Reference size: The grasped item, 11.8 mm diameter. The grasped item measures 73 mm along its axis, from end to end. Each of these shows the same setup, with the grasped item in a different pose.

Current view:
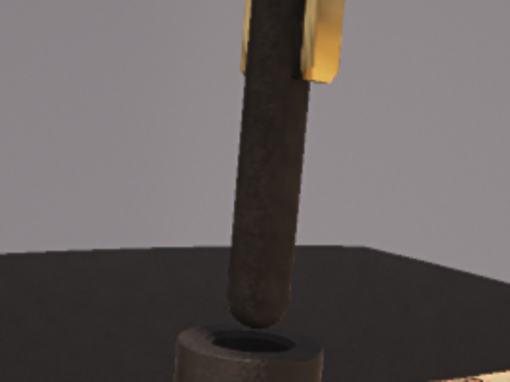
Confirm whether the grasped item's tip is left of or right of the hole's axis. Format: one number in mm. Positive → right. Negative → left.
+0.6
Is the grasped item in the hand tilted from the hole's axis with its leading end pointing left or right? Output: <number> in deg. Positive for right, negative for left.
0

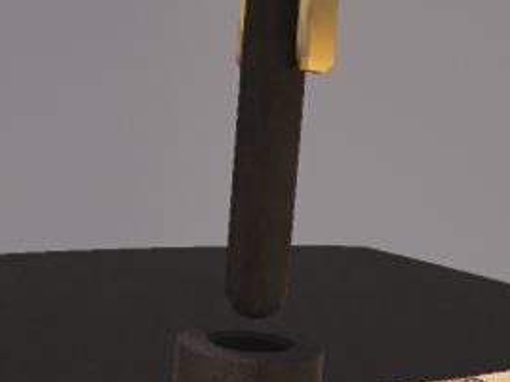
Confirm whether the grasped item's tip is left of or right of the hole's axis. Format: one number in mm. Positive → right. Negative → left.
0.0
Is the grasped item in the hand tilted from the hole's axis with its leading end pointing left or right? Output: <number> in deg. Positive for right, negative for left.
0

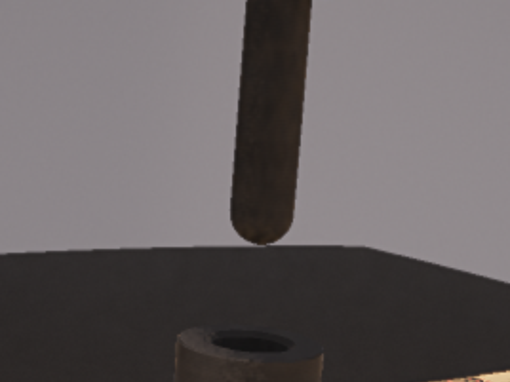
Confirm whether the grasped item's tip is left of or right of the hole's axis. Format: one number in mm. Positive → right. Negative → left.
0.0
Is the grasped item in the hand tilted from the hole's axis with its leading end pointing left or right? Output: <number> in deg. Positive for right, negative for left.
0

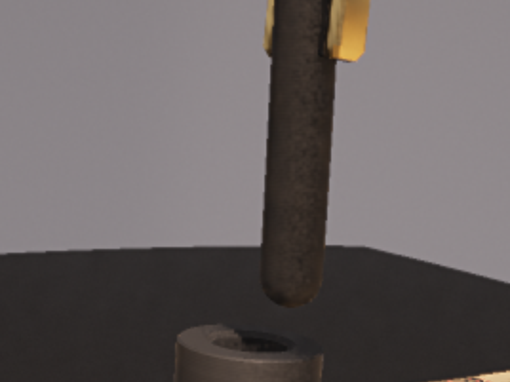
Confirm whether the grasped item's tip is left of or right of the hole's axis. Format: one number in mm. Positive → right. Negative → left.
+6.5
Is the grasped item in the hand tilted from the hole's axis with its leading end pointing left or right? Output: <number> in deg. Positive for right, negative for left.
+2
